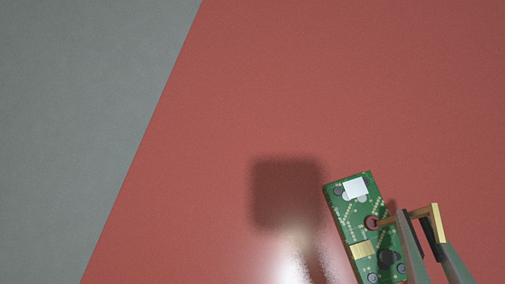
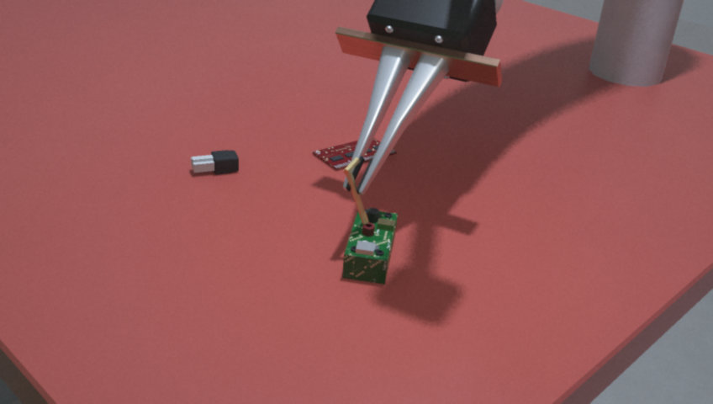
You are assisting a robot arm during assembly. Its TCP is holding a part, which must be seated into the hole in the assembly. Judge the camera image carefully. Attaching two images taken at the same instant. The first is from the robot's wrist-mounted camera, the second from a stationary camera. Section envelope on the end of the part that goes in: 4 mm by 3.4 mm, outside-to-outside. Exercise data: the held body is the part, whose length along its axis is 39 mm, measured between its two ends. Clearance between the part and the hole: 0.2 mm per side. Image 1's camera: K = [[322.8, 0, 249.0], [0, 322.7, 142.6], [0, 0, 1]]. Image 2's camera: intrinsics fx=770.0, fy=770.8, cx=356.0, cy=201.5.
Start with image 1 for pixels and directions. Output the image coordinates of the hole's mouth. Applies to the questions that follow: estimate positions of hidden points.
(373, 222)
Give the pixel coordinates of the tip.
(379, 223)
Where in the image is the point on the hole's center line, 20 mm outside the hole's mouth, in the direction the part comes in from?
(384, 220)
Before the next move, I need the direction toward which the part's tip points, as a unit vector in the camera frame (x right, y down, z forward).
[-0.23, 0.38, 0.89]
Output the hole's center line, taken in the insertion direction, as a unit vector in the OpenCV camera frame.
[0.14, 0.29, 0.95]
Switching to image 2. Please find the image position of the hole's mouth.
(368, 225)
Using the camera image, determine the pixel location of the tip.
(365, 222)
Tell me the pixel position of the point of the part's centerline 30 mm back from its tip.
(351, 180)
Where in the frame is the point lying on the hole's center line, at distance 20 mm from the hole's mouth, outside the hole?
(371, 197)
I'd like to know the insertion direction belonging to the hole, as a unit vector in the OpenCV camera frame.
[-0.08, 0.87, 0.49]
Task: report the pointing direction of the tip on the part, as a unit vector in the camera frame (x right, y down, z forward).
[0.30, 0.86, 0.42]
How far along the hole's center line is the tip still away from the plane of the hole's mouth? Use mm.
0.8 mm
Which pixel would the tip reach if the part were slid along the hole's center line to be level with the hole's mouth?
(365, 223)
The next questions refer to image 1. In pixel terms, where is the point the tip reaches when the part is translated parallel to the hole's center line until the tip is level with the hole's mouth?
(378, 224)
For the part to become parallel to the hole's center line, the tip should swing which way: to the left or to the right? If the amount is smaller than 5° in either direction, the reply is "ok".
Right
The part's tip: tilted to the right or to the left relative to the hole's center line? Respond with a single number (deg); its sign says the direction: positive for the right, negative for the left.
-21.1
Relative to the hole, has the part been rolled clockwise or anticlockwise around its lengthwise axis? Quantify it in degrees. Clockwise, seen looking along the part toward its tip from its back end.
Unclear from this view: somewhere between 25.0° clockwise and 4.0° anticlockwise. A closer look or another angle would help.
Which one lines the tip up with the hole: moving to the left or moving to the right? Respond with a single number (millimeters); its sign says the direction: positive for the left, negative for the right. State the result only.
2.5
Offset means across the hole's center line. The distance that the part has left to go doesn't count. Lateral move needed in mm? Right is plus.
-2.5 mm
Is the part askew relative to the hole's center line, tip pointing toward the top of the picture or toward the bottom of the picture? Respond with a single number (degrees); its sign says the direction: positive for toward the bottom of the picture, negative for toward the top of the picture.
6.1
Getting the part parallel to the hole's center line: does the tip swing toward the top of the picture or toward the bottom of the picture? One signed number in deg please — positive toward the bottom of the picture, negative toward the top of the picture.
-6.1
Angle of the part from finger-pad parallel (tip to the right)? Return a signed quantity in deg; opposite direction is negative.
-20.0
